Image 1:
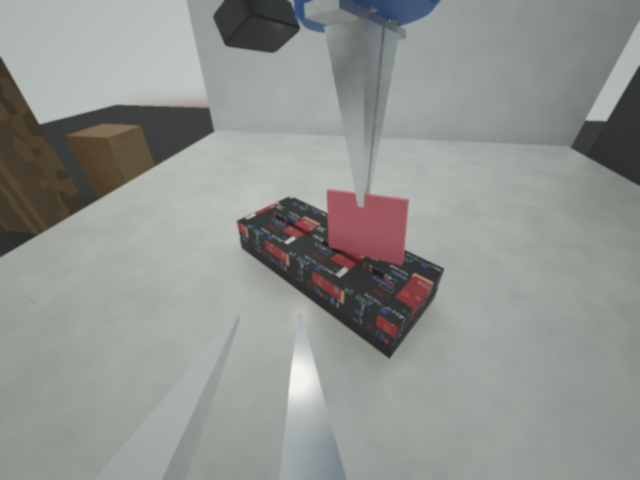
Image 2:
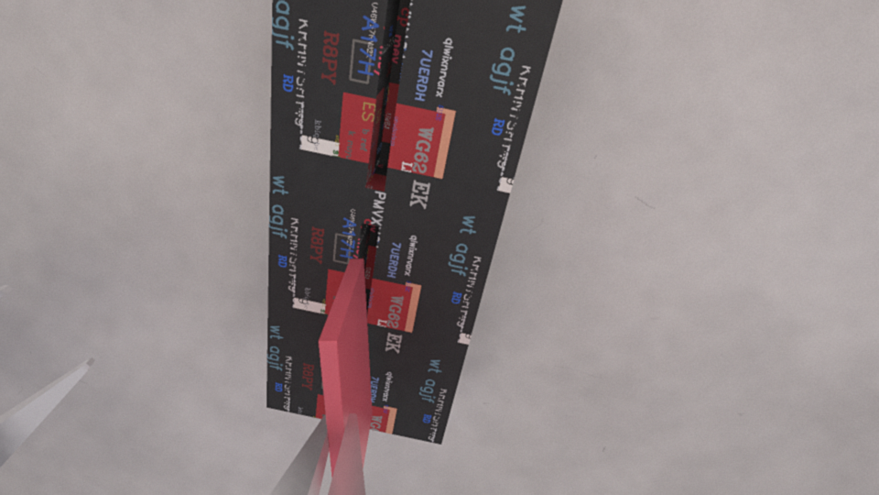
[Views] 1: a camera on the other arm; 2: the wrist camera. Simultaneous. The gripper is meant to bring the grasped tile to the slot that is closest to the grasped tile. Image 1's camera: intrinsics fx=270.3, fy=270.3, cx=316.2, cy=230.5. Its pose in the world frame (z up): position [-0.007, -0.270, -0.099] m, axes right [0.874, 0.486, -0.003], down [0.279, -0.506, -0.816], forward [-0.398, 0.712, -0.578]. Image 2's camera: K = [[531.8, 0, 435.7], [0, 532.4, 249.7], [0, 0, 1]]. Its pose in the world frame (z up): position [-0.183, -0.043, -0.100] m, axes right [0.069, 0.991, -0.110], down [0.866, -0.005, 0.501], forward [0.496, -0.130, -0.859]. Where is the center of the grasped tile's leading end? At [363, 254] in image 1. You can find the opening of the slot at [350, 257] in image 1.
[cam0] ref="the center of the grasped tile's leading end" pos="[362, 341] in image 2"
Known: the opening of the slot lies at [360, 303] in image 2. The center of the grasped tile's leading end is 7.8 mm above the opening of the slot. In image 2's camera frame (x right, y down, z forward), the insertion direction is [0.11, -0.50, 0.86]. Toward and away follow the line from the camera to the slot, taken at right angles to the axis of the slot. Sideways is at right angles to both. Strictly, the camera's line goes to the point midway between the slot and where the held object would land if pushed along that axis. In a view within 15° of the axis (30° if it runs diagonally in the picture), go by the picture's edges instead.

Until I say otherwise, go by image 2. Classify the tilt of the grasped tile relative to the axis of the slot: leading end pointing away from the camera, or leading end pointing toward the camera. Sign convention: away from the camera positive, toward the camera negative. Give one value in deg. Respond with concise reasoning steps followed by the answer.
Leading end at [362, 341]
50 mm back along its center line: [339, 435]
If it were straight, that would be at [322, 453]
The difference has a component of 19.6 px toward the camera
At about 2.29 px/mm, that's 19.6 / 2.29 = 8.6 mm
Its rear end leans asin(8.6 / 50) = 10° that way, so its leading end points away from the camera
So: 10
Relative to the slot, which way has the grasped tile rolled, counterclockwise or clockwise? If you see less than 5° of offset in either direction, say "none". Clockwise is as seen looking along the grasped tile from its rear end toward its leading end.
Counterclockwise
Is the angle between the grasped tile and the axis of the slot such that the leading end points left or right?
Left
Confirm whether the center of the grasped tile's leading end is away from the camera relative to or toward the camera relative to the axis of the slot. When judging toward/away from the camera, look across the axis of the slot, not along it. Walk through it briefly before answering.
Image 2: leading end at [362, 341], slot at [360, 303]
Image 1: leading end at [363, 254], slot at [350, 257]
Let g be the gap along the axis, d the offset away from image 2's camera, and s the offset to the right in image 2
s ≈ 5.4 mm
In image 2 it looks 12.6 mm out along the axis: 0.62 g + 0.78 d - 0.02 s = 12.6
In image 1 it looks 3.9 mm out along the axis: 0.76 g - 0.45 d + 0.47 s = 3.9
Solving: g = 7.8 mm, d = 10.1 mm
So: Away
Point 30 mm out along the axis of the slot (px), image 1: [353, 230]
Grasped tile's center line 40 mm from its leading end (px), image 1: [364, 210]
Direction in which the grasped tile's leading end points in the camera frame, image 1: [0.06, 0.90, 0.43]
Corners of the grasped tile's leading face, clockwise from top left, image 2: [350, 258], [363, 258], [372, 414], [360, 414]
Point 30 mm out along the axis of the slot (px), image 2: [338, 358]
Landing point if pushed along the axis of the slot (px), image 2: [366, 328]
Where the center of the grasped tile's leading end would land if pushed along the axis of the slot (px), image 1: [362, 261]
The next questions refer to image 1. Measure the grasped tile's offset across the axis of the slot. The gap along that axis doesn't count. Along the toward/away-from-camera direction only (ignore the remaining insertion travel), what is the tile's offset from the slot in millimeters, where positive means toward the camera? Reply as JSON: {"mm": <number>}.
{"mm": 2.8}
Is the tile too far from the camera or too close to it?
Too close to the camera, by 2.8 mm.
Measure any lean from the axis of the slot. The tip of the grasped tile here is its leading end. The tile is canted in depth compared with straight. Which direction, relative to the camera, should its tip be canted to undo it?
Away from the camera
